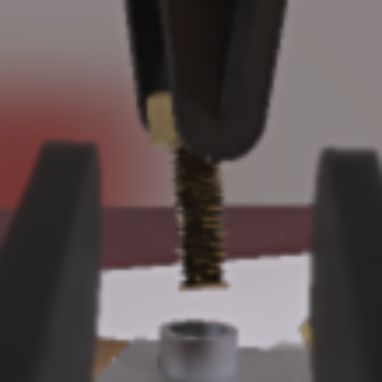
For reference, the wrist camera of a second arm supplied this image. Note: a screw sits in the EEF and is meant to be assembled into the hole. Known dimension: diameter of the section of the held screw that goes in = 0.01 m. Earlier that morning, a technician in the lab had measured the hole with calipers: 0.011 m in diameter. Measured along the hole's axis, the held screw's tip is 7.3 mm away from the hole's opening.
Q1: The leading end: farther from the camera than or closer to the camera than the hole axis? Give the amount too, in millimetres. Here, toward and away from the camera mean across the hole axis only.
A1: Unclear from this view: somewhere between 1.0 mm closer and 10.0 mm farther. A closer look or another angle would help.

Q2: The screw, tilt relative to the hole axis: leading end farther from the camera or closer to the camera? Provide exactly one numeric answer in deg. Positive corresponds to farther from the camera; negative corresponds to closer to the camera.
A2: -14.6

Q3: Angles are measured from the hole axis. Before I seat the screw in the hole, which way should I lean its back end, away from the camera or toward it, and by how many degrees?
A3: Toward the camera, by 14.6 degrees.

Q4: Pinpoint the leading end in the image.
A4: (204, 289)

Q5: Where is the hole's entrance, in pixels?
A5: (198, 329)

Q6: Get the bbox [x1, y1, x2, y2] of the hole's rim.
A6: [168, 322, 228, 337]

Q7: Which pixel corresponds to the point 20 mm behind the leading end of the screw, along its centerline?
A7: (198, 181)

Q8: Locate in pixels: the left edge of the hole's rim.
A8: (168, 328)

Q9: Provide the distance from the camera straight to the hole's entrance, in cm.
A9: 24.5 cm

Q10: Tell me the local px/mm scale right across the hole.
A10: 5.4

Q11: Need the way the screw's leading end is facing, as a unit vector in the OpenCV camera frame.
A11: [0.05, 1.00, -0.06]

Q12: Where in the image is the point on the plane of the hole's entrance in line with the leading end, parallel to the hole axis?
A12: (203, 327)
